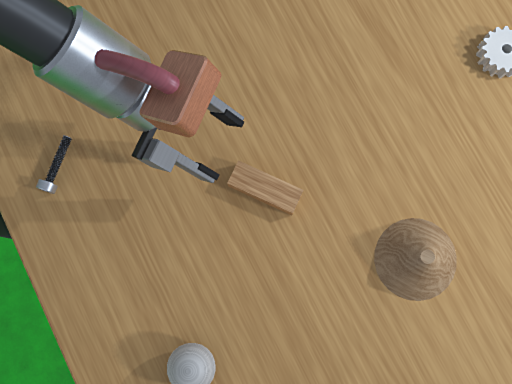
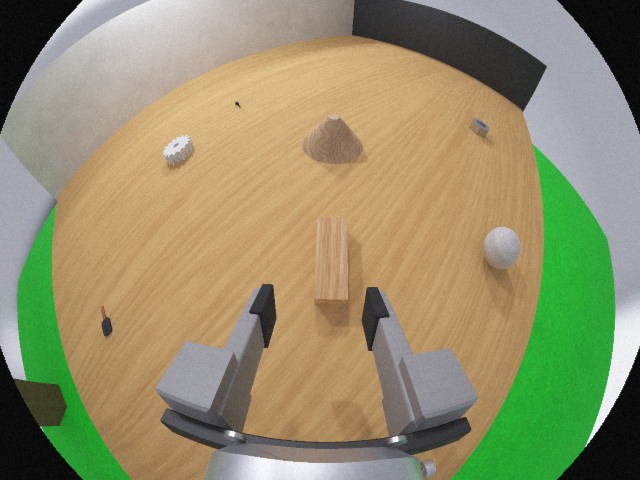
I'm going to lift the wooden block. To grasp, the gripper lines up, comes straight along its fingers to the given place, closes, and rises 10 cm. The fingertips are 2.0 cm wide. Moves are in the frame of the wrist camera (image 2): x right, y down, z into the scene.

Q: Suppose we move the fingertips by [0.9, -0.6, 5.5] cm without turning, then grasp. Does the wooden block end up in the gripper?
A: Yes

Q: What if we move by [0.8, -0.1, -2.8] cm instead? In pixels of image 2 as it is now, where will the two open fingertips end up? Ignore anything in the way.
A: [280, 320] and [396, 321]

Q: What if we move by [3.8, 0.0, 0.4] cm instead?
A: [347, 300] and [424, 297]
